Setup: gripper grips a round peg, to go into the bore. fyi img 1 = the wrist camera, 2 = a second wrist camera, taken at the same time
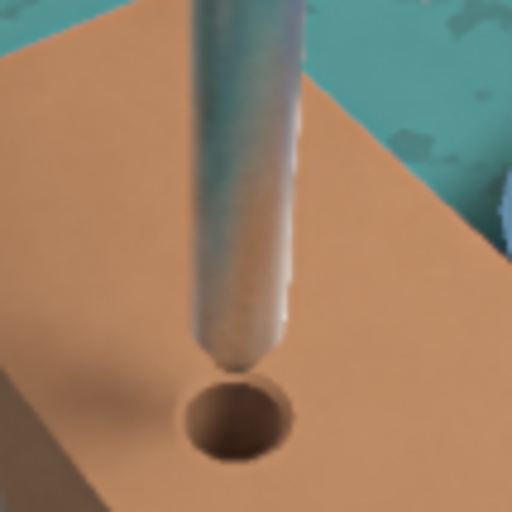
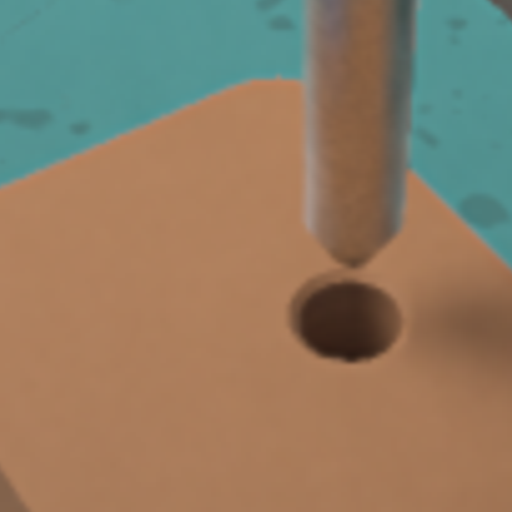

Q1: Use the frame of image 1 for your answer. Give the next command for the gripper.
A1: It's lined up and straight, so slide it straight in.
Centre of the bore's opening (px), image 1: (233, 416)
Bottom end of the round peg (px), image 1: (235, 358)
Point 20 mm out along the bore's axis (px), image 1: (238, 291)
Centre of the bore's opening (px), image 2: (350, 315)
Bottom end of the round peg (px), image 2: (352, 251)
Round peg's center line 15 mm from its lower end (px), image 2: (356, 141)
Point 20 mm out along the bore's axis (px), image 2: (355, 178)
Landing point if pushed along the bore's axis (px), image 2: (350, 315)
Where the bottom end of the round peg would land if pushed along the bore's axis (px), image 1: (233, 416)
